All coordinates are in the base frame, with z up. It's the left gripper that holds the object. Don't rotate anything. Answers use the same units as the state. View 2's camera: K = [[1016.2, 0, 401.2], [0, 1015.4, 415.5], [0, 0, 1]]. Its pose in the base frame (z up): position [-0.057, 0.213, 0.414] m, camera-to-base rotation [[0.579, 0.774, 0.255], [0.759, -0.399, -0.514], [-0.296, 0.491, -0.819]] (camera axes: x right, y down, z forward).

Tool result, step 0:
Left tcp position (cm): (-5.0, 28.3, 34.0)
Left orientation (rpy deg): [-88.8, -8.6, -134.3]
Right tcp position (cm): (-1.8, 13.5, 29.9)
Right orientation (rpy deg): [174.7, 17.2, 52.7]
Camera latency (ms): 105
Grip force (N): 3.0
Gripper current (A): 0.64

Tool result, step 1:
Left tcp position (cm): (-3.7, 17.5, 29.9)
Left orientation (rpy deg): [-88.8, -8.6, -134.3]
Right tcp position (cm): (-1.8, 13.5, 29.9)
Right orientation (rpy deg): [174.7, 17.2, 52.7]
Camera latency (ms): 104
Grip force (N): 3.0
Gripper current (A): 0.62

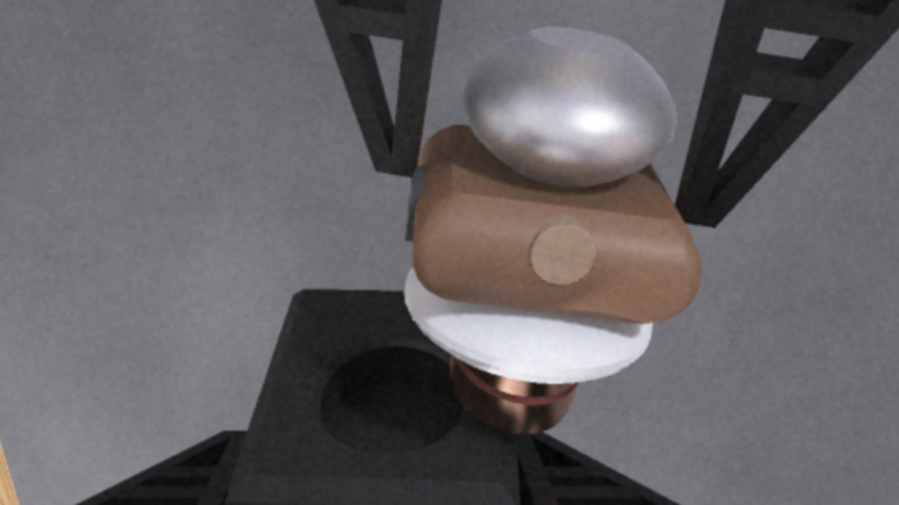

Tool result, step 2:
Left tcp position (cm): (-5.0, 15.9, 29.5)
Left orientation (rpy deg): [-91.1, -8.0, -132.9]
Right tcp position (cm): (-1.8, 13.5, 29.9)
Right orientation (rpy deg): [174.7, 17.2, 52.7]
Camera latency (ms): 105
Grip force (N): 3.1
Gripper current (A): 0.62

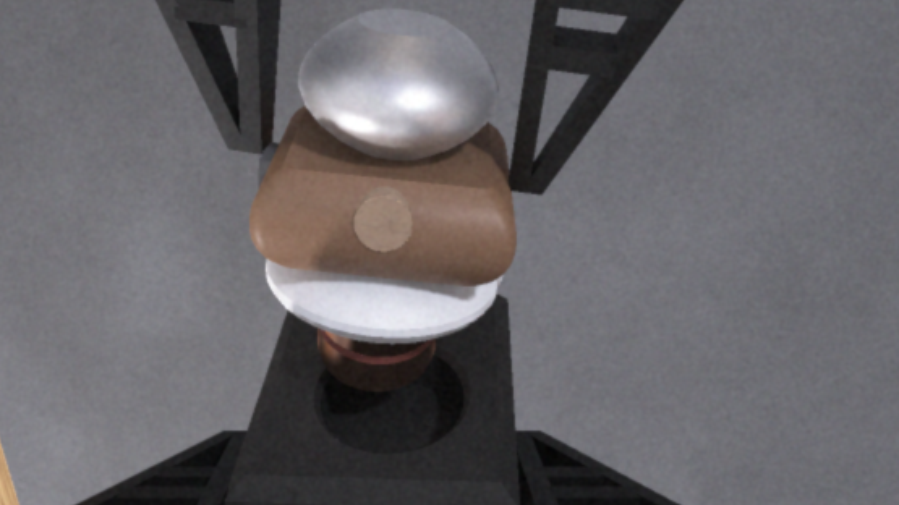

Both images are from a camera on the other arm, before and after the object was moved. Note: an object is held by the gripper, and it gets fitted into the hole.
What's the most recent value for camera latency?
105 ms
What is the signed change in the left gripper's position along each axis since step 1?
(-1.3, -1.6, -0.4)
